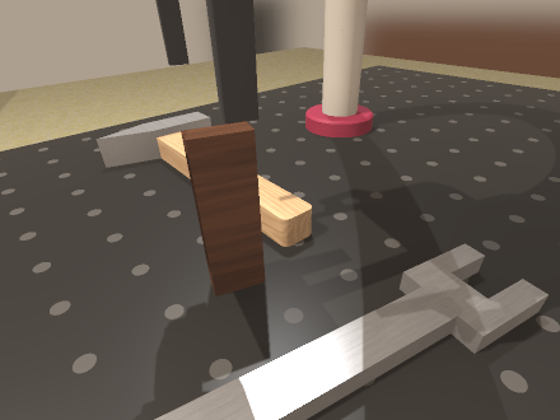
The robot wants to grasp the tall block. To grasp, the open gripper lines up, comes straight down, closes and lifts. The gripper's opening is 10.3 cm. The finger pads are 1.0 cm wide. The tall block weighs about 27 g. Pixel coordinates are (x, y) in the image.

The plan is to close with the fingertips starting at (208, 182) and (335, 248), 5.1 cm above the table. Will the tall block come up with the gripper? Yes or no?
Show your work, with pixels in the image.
Way in: clear.
The fingers overlap it by 4.8 cm from their tips.
They meet a corner or a slope.
That's too steep for friction to hold.
Answer: No
